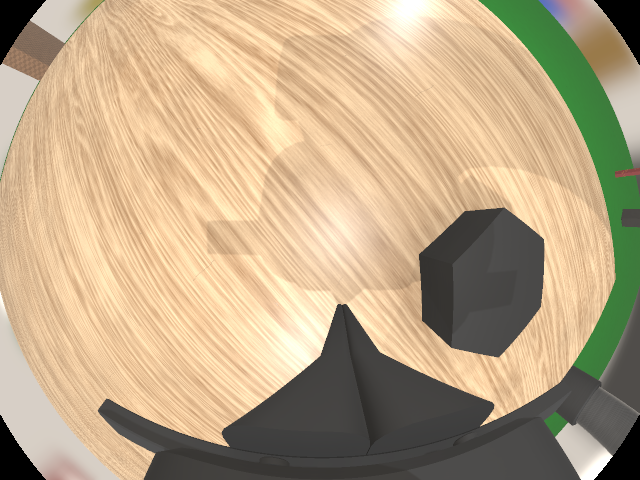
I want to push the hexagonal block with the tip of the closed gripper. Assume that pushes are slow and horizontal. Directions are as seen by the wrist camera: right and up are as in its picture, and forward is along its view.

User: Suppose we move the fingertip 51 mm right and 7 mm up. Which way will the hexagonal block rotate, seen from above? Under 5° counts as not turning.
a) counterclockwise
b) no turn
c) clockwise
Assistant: b
